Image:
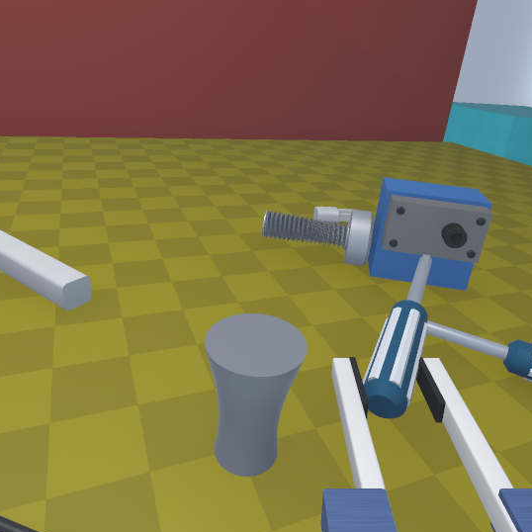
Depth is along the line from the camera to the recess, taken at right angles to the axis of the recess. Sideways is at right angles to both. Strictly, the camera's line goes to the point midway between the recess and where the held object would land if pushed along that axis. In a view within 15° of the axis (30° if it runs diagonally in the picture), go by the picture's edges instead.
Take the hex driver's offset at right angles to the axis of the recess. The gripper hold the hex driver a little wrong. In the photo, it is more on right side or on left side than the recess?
Left side
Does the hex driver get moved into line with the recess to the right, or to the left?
right
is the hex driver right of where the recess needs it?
no
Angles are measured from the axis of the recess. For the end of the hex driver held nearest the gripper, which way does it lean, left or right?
left
